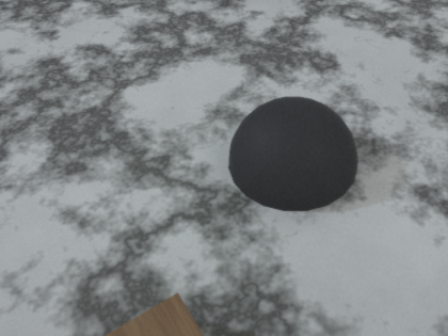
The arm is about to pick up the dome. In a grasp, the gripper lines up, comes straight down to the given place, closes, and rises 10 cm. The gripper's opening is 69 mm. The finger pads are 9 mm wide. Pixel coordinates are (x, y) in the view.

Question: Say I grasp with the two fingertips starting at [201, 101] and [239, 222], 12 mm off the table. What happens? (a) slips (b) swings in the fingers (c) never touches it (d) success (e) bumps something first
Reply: c
